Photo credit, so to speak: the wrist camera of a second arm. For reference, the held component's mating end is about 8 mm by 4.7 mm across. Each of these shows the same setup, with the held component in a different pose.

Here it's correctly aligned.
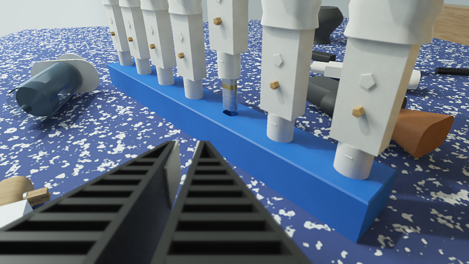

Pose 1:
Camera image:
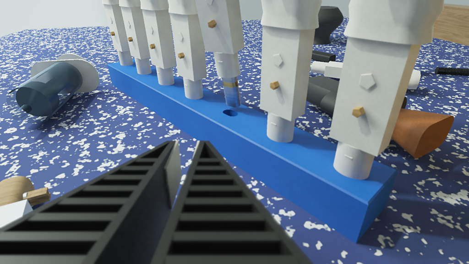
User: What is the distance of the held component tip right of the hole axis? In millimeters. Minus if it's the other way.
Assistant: 1.8

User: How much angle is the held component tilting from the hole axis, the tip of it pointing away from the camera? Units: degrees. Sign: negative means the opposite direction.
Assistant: 5

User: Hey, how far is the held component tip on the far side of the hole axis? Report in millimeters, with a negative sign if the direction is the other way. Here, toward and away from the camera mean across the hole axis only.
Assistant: 3.9
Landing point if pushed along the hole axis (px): [233, 109]

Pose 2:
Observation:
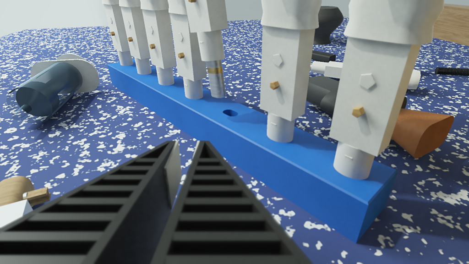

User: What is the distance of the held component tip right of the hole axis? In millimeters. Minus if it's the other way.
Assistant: -5.1

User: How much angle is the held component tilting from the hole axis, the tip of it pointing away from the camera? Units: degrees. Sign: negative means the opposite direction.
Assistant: -7

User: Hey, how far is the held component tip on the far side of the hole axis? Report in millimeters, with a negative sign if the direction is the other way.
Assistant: -5.4
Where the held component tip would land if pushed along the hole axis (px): [220, 118]

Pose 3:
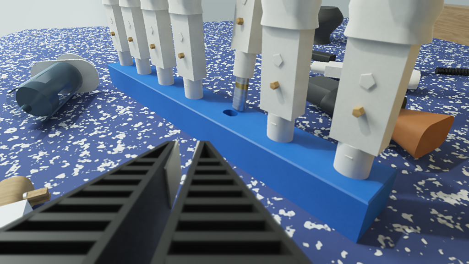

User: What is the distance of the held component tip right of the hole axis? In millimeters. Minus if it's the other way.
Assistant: 4.1

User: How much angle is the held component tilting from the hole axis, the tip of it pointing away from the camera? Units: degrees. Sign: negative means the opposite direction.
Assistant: -8

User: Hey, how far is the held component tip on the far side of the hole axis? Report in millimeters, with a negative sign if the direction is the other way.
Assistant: 3.4
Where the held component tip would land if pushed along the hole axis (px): [238, 109]

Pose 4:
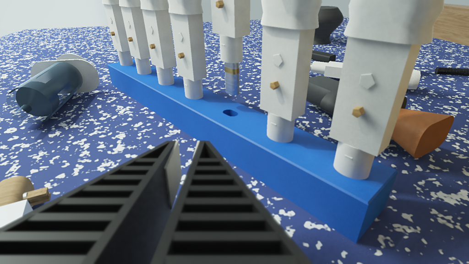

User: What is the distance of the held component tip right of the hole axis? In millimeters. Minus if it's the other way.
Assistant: 1.3

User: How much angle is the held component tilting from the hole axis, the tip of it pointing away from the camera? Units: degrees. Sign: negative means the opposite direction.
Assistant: 2

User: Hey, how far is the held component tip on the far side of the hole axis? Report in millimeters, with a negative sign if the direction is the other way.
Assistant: 5.3
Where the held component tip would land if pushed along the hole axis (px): [232, 108]

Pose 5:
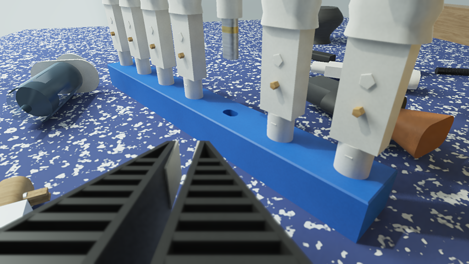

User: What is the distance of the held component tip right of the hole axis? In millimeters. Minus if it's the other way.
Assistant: 0.9

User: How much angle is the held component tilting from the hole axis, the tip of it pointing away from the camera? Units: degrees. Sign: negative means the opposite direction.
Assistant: 0

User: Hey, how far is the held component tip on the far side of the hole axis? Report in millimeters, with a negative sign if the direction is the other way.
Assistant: -1.6
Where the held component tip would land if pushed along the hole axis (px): [232, 114]

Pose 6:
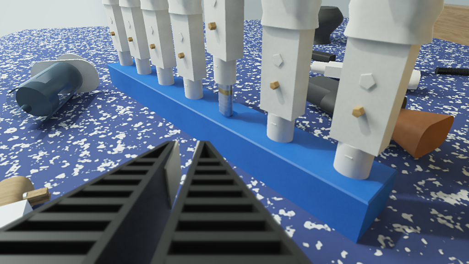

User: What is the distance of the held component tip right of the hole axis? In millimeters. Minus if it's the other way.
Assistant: -2.1

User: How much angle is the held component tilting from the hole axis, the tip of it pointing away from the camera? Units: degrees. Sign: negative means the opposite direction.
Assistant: 4

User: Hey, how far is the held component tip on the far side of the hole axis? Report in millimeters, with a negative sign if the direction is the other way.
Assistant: -2.5
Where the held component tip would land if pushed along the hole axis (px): [226, 115]
